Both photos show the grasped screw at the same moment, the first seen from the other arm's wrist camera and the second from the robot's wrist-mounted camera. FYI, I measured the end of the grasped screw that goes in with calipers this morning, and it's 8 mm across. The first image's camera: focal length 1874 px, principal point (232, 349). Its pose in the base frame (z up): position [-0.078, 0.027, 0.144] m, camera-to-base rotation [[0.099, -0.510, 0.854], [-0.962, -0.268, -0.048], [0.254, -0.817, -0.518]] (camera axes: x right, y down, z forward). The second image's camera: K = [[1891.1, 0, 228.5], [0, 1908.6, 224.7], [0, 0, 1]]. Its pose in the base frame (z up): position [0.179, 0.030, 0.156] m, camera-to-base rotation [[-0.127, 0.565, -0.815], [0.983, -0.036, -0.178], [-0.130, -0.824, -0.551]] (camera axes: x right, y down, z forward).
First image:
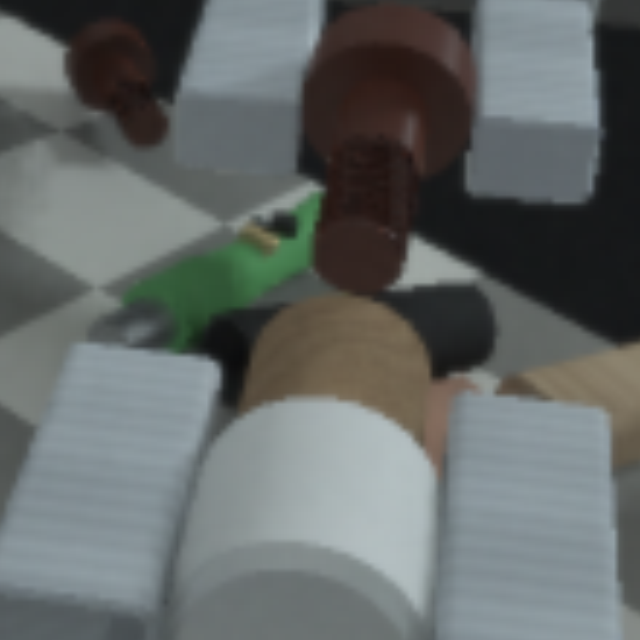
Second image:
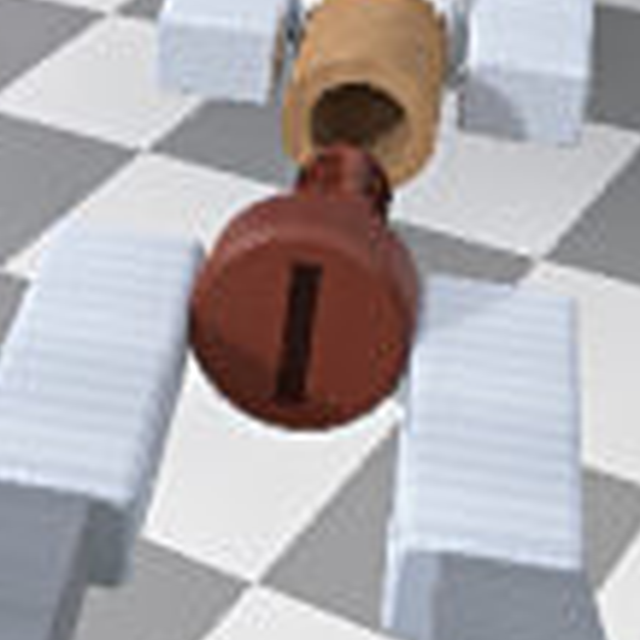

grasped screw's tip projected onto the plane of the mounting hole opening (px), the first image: (342, 347)
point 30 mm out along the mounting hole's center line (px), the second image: (314, 338)
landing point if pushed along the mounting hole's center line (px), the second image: (361, 107)
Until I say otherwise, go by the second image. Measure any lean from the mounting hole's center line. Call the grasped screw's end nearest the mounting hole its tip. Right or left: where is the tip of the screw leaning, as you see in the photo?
right
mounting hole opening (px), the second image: (358, 128)
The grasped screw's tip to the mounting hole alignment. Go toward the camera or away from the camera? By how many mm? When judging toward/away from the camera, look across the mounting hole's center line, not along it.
away, 2 mm
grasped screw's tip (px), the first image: (356, 260)
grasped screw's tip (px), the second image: (343, 191)
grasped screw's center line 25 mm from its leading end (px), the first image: (391, 82)
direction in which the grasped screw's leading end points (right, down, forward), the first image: [-0.17, 0.67, -0.72]
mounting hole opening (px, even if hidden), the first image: (340, 371)
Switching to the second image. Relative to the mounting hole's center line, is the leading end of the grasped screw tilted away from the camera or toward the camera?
away
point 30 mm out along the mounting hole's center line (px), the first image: (370, 190)
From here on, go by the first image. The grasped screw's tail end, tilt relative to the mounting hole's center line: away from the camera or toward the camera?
toward
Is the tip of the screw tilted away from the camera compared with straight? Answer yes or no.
yes
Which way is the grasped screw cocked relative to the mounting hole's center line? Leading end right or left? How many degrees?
left, 0.9 degrees
